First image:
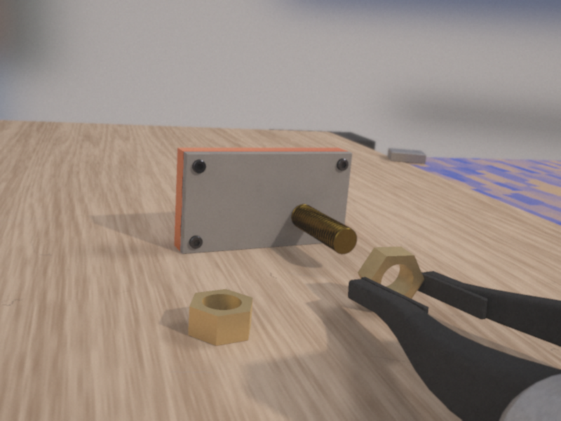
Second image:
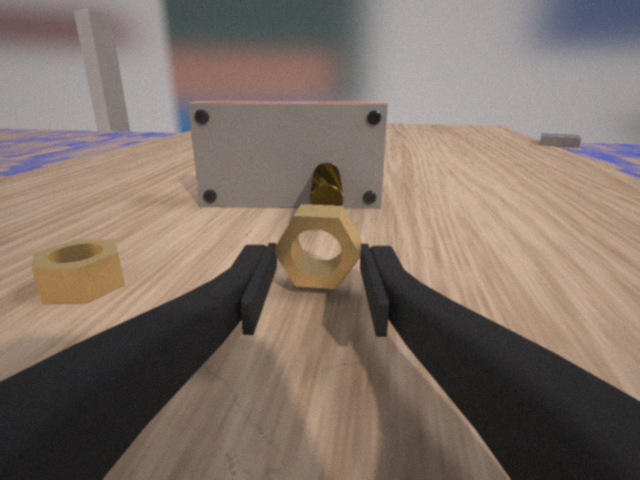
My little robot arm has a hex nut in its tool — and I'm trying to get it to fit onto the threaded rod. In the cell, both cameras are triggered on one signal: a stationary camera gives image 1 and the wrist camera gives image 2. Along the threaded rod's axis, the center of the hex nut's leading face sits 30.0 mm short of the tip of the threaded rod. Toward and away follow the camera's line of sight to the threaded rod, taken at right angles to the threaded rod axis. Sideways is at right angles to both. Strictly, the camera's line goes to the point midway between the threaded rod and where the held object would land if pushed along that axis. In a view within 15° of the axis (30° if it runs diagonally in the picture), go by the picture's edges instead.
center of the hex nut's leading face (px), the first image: [384, 271]
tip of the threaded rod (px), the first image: [345, 241]
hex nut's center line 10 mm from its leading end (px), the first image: [397, 280]
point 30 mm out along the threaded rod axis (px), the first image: [387, 266]
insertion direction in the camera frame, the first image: [-0.43, -0.26, 0.87]
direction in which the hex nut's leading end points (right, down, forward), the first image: [-0.31, -0.27, 0.91]
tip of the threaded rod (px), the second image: [326, 201]
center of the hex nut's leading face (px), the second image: [321, 238]
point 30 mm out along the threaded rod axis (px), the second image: [326, 232]
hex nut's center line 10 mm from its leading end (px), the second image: [316, 253]
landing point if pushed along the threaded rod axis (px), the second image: [322, 206]
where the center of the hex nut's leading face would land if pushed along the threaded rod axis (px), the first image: [342, 245]
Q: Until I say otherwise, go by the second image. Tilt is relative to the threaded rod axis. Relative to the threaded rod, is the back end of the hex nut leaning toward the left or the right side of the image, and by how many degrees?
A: Toward the left side, 7 degrees
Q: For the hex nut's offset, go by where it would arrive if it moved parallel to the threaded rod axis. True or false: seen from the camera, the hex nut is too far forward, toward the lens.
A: False
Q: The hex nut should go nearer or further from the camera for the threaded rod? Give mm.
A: Nearer, 1.9 mm.
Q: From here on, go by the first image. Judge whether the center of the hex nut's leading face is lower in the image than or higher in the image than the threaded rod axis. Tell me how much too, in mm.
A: 2.2 mm lower
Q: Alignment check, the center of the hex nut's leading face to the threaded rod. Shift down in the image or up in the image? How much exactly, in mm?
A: 2.2 mm up
